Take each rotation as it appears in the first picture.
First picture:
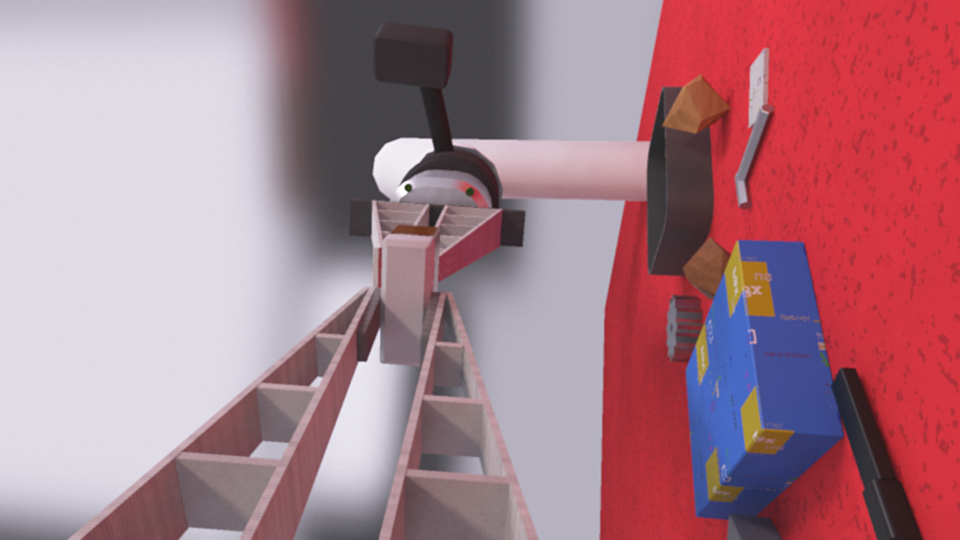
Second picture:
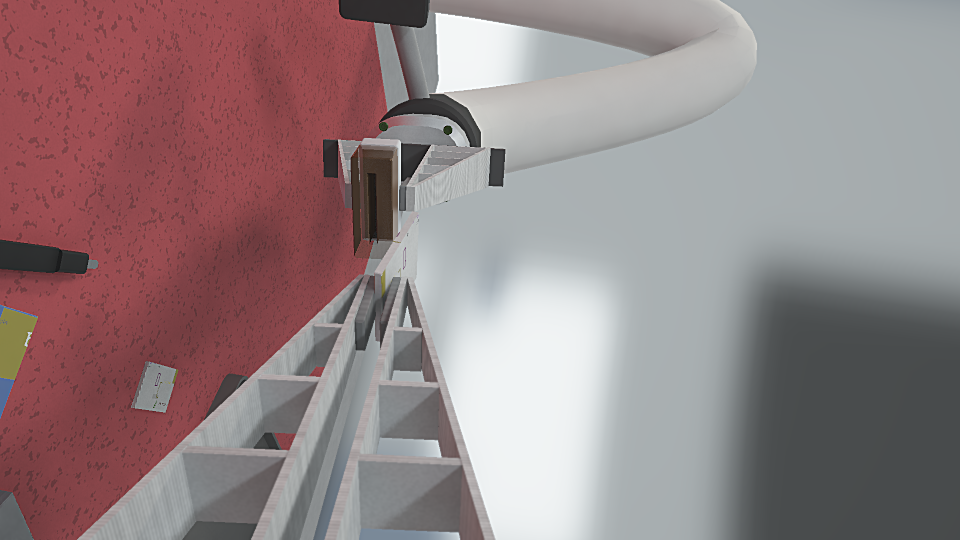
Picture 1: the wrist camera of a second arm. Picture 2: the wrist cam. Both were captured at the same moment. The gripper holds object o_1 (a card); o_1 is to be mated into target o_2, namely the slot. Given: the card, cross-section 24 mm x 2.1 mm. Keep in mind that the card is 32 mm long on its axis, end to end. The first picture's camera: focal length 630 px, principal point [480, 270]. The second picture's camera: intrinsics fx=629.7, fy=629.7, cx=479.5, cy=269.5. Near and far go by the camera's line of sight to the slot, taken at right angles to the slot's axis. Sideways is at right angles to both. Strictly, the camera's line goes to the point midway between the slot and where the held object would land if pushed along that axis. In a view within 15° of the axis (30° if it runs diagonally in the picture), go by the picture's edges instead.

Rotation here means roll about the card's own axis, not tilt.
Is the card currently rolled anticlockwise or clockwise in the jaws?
anticlockwise
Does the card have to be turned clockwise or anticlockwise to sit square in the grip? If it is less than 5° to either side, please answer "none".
none
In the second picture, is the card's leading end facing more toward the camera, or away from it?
away
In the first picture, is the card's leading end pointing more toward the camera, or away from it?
toward
